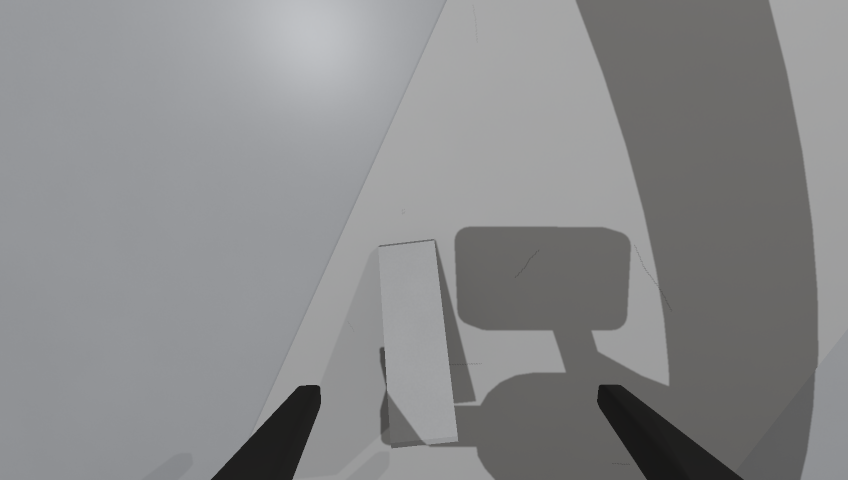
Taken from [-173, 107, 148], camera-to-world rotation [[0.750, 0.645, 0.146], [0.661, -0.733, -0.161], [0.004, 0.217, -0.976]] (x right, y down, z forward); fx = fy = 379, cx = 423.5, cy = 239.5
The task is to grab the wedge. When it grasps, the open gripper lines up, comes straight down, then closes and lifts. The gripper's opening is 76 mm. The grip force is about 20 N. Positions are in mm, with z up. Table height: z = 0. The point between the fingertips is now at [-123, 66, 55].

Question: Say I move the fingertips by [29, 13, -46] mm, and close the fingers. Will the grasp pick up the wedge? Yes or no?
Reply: No

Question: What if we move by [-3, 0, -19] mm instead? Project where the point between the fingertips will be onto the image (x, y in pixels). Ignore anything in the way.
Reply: [447, 353]

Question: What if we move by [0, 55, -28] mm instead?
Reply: [566, 226]

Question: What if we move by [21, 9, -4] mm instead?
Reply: [532, 407]

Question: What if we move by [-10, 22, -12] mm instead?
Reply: [481, 299]

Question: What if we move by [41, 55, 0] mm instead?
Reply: [712, 347]

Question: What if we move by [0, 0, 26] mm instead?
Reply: [471, 470]

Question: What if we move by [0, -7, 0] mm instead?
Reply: [442, 411]
